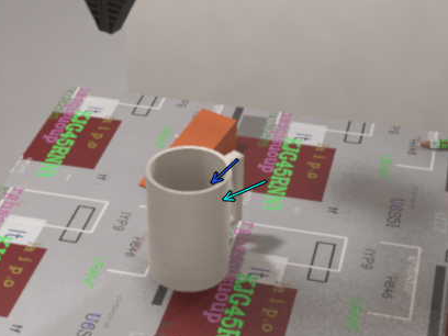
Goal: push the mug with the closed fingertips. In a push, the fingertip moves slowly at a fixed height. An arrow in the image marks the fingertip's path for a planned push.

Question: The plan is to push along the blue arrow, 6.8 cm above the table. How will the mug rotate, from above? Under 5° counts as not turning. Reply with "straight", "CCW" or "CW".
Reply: straight
